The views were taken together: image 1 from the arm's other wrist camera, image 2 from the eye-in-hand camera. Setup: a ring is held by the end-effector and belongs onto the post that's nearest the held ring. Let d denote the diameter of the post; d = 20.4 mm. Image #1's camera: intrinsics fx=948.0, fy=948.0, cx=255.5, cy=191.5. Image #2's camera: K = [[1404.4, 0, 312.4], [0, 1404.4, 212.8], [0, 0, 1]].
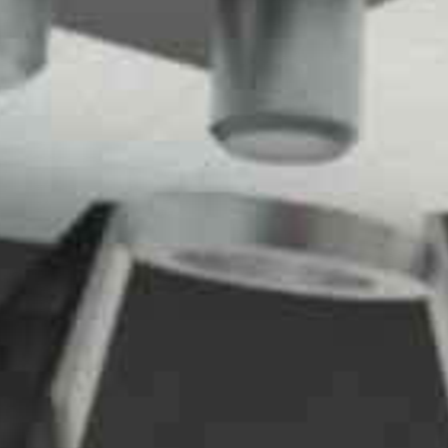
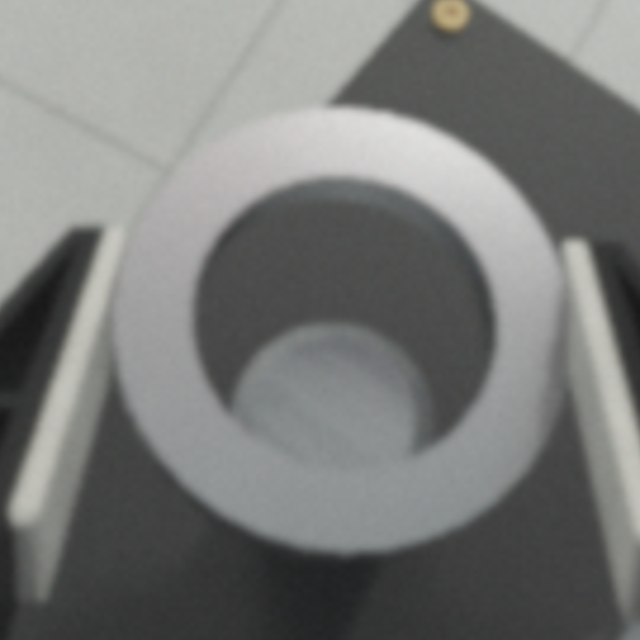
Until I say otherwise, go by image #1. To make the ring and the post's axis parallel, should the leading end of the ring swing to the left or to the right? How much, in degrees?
5° left
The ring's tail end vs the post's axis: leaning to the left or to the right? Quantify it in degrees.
5° left
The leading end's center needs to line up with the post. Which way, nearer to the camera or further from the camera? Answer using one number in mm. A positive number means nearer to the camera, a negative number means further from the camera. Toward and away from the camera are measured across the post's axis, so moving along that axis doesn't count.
5.5
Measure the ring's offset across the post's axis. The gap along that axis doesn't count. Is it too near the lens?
No
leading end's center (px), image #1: (279, 228)
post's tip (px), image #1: (284, 150)
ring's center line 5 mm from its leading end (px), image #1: (274, 264)
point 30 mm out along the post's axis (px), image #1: (272, 379)
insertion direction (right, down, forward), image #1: [0.06, -0.97, 0.22]
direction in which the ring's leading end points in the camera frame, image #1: [0.14, -0.97, 0.20]
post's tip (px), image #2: (333, 416)
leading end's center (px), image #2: (338, 336)
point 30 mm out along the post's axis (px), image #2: (342, 331)
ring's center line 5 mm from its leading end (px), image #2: (344, 320)
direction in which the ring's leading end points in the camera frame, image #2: [-0.10, 0.37, 0.92]
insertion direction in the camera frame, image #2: [-0.01, 0.36, 0.93]
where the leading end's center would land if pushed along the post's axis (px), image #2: (335, 362)
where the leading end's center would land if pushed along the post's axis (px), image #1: (282, 160)
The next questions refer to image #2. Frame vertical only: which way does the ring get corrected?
Toward the bottom
